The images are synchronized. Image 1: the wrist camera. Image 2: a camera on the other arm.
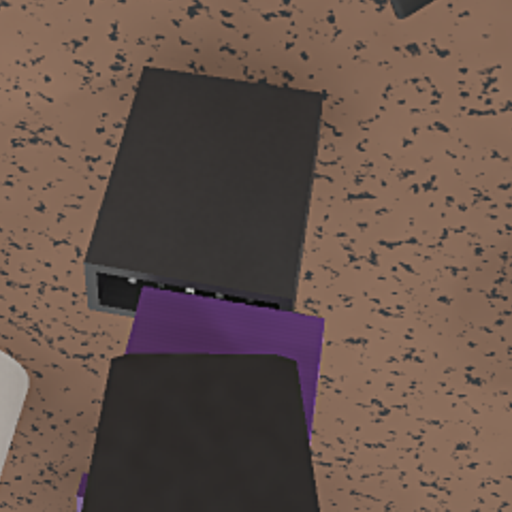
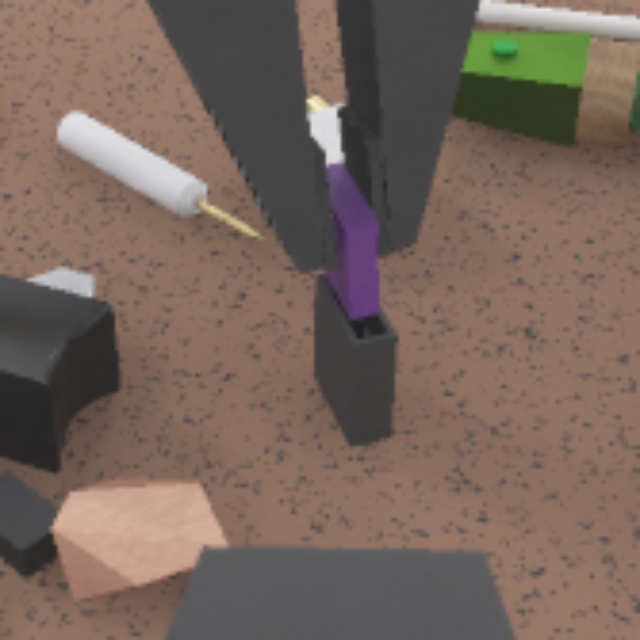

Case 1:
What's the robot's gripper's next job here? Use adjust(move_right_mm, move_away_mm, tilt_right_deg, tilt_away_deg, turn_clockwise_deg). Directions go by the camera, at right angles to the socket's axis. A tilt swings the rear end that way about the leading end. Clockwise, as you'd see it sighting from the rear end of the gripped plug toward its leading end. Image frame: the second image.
adjust(1.4, -4.4, 4, 1, 0)
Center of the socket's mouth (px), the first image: (187,304)
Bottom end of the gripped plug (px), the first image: (232,317)
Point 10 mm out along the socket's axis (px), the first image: (164,404)
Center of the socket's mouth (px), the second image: (355,304)
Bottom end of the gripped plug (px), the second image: (348,287)
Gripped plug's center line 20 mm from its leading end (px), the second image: (343,198)
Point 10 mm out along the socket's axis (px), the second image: (357,260)
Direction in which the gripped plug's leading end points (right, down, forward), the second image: [0.03, 0.76, 0.65]
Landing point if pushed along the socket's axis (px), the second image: (348,289)
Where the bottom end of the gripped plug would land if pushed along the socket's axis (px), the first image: (233,314)
